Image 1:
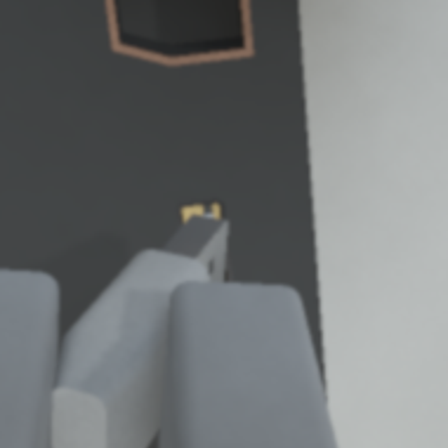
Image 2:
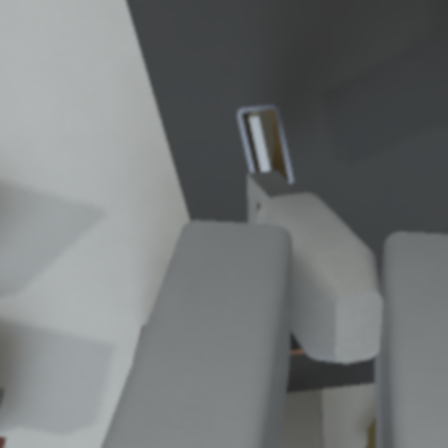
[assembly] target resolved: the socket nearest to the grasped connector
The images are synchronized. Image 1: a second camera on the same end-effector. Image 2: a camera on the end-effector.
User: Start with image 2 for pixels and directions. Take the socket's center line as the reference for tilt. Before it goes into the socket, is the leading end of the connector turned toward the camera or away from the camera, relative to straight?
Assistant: away

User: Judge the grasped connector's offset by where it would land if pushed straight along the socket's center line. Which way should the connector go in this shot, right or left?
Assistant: It should go left.

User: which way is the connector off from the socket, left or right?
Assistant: right

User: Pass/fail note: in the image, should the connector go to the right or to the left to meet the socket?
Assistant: To the left

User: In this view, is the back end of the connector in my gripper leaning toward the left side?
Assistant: No

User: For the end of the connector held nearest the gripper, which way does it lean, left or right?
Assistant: right

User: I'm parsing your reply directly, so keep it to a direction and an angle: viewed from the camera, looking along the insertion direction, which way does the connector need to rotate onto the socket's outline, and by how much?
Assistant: counterclockwise 11°

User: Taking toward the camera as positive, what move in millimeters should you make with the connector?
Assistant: 2.8 mm
